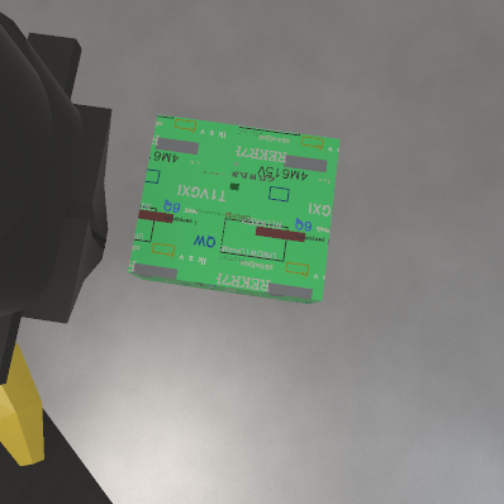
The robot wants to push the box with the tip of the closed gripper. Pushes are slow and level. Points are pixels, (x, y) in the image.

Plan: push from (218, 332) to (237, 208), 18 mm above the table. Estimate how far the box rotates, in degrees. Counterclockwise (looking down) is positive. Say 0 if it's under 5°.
0
